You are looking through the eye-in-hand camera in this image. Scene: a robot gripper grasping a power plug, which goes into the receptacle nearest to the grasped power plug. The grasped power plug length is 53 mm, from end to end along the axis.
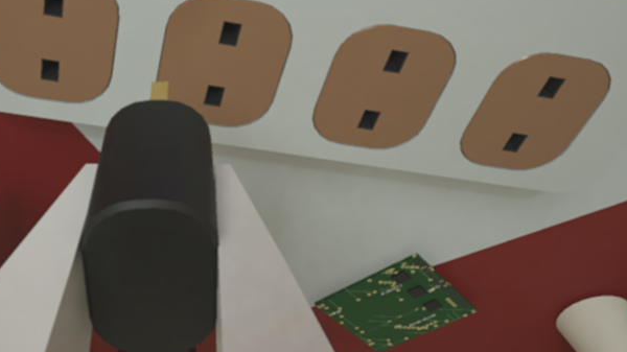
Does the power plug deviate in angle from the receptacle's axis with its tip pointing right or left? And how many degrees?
Left, 1 degree
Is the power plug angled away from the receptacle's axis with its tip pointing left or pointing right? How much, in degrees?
Left, 1 degree
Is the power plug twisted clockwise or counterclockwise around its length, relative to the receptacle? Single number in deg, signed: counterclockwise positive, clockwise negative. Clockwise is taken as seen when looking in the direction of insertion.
+11
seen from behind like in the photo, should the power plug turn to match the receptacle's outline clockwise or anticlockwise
clockwise
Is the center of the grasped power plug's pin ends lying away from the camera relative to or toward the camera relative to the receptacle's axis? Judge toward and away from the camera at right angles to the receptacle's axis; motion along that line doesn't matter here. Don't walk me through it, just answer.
Away
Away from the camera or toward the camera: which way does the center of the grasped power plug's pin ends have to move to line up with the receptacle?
Toward
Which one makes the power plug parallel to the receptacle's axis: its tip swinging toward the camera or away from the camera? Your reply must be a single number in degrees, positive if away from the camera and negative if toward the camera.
-9
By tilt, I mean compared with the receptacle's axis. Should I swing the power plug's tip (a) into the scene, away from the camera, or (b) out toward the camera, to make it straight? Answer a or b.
b
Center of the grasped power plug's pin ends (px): (161, 130)
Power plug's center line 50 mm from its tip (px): (152, 273)
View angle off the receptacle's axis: 34 degrees
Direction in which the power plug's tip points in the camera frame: [-0.03, -0.46, 0.89]
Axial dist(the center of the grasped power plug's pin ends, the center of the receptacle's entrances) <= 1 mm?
No
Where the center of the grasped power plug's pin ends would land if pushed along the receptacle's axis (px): (167, 70)
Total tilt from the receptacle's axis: 9 degrees
